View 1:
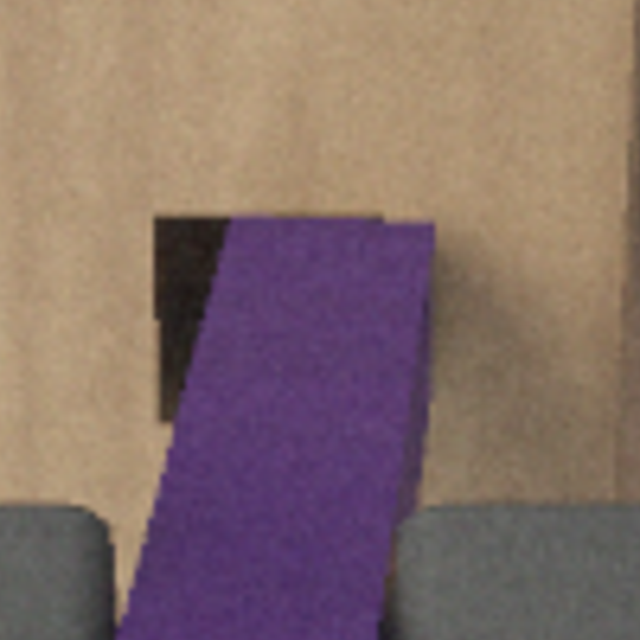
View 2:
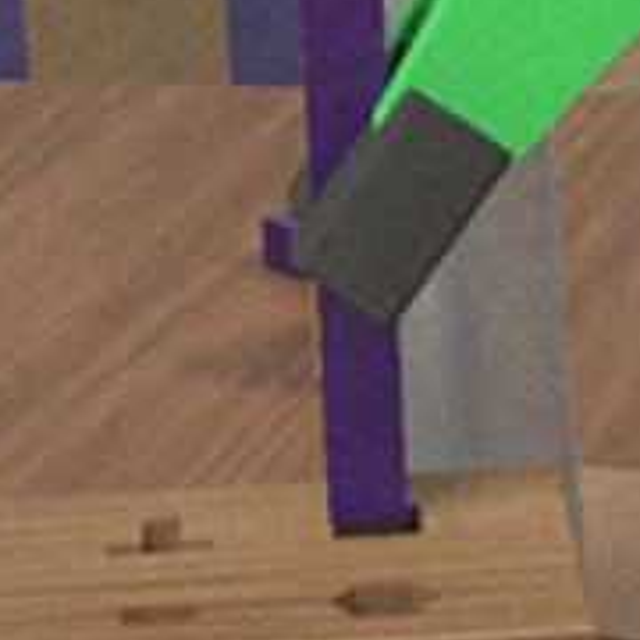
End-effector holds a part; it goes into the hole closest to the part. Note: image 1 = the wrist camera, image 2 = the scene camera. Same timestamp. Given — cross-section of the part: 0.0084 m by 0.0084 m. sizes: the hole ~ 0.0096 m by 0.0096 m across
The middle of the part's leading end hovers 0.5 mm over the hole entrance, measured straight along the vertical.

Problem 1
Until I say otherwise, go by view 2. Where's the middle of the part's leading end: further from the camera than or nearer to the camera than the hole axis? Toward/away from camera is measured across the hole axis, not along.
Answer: further
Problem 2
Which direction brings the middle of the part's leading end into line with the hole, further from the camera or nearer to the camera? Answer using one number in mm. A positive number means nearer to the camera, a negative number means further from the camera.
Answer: +2.7
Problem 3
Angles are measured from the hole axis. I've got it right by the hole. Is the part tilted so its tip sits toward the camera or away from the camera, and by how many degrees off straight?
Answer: Tip away from the camera, 5°
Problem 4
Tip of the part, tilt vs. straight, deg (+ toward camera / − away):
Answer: -5°
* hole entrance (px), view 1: (268, 321)
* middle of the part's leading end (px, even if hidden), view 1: (332, 307)
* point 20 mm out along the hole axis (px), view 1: (270, 528)
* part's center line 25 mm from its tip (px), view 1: (280, 578)
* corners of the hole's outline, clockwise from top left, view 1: (153, 215), (383, 215), (380, 424), (156, 424)
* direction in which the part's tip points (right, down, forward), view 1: [0.09, -0.42, 0.90]
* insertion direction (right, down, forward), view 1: [0.00, -0.42, 0.91]
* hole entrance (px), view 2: (376, 521)
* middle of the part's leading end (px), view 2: (367, 508)
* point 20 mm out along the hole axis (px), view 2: (365, 341)
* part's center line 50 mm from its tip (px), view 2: (344, 62)
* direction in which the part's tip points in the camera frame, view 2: [0.02, 0.90, 0.44]
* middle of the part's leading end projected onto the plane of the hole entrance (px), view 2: (367, 513)
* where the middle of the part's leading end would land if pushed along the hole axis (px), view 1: (332, 302)
